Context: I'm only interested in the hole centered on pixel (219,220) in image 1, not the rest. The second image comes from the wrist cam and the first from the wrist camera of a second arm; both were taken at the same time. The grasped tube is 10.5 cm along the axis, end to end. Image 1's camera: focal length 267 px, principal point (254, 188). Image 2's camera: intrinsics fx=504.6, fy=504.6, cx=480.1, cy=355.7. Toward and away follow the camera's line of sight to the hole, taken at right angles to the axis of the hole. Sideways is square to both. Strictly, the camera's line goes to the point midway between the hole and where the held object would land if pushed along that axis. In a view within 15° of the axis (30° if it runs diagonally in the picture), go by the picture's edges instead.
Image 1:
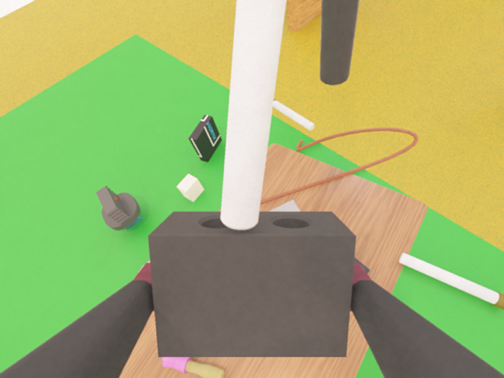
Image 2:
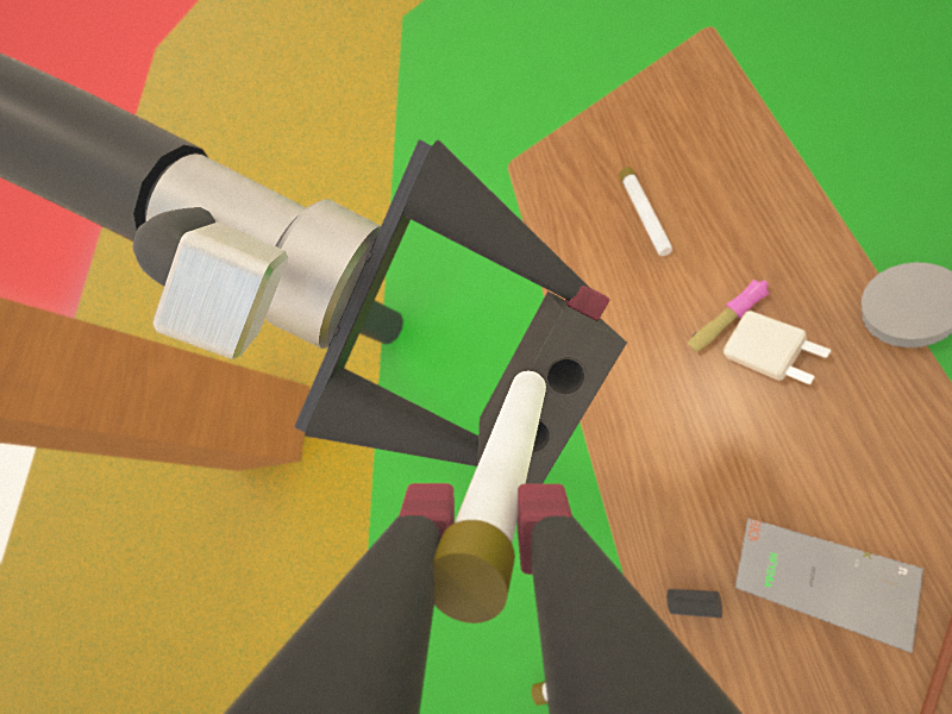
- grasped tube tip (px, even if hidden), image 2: (529, 386)
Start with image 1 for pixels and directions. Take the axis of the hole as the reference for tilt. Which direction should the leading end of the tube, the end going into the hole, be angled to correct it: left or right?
right
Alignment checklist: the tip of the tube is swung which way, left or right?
left
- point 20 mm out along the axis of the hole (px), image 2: (575, 395)
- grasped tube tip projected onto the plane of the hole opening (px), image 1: (239, 232)
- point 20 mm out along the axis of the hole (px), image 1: (218, 169)
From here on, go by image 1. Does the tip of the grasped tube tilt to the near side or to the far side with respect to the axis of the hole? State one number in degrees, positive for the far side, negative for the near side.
9
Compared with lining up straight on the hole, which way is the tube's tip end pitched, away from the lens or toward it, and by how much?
Away from the lens, 9°
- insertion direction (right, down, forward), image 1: [0.00, 0.98, 0.20]
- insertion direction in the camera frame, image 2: [0.02, -0.27, 0.96]
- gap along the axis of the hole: 3.9 mm
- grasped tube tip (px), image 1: (239, 221)
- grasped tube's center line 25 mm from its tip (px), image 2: (520, 412)
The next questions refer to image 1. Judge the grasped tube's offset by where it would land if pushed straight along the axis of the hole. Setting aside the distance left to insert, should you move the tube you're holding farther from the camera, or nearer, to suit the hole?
Farther
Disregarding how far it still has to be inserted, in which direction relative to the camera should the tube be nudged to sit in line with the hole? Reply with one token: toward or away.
away
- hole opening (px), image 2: (566, 377)
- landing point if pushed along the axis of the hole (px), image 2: (528, 382)
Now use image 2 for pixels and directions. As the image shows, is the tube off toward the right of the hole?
No
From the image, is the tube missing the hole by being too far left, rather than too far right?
Yes
